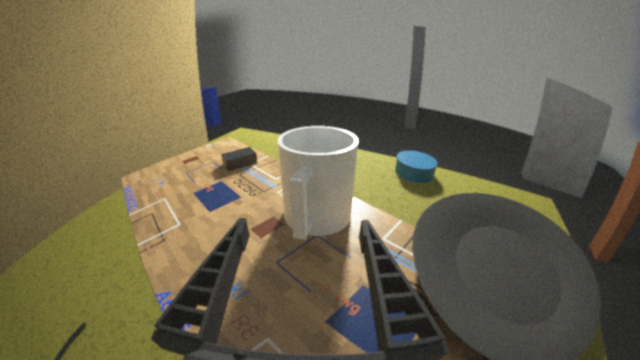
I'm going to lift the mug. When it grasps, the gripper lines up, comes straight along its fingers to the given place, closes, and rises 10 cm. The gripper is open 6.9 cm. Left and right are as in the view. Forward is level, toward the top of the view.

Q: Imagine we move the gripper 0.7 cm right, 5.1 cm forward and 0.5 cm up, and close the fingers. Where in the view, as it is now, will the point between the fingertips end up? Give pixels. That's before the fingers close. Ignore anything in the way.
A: (316, 180)

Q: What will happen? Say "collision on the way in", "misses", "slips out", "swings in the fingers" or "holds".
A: misses
